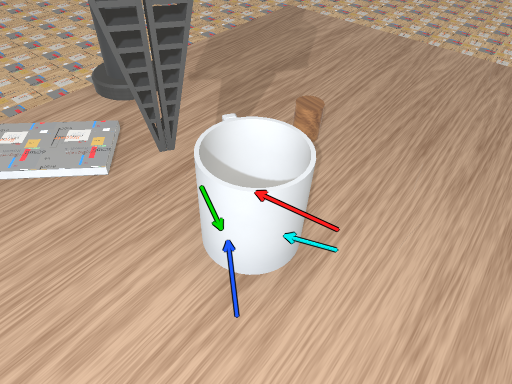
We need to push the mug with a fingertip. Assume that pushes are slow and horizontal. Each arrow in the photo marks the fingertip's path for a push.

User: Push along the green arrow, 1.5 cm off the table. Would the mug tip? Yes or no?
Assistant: No

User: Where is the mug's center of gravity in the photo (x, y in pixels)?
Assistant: [250, 197]
